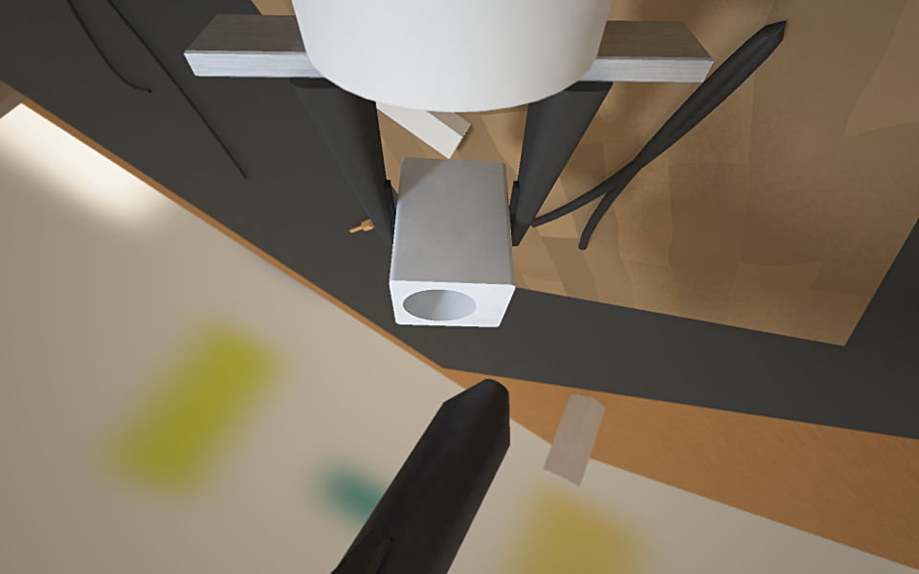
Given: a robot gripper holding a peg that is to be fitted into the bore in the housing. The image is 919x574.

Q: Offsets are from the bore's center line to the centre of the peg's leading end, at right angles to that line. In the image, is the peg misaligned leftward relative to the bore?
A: No
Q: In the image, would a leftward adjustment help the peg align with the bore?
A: Yes
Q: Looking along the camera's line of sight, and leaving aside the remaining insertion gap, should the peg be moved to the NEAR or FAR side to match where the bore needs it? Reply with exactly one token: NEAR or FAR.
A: NEAR
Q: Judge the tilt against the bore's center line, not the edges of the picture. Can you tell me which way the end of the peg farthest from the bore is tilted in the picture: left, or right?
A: Left
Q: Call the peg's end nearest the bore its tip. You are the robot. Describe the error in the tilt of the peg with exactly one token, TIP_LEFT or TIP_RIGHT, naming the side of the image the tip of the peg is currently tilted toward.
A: TIP_RIGHT
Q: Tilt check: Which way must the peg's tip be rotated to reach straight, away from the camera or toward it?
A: The tip must be rotated 14° toward the camera.
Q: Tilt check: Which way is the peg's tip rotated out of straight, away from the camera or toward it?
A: The tip is rotated 14° away from the camera.
